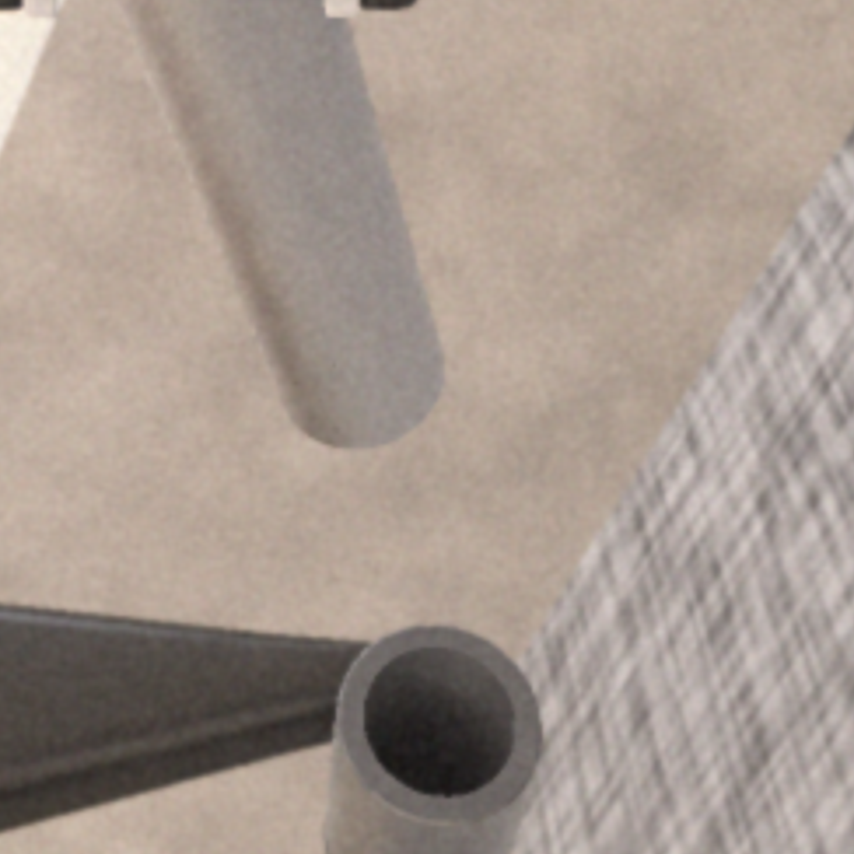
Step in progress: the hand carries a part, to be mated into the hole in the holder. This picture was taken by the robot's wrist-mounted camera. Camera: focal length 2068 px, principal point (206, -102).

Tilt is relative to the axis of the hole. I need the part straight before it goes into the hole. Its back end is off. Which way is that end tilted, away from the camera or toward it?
Toward the camera.

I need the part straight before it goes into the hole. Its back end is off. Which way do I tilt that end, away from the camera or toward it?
Away from the camera.

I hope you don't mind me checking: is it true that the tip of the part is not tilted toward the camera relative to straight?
Yes

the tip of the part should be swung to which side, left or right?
left

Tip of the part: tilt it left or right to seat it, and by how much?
Left by 12°

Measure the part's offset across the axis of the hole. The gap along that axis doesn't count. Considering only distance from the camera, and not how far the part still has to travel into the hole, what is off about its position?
It is too far from the camera

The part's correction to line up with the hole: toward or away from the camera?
Toward

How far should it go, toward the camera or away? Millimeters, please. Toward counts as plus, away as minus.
+2.8 mm

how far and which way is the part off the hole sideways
11.2 mm left

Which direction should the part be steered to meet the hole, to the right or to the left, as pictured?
It should be steered to the right.

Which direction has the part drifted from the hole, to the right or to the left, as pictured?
It has drifted to the left.
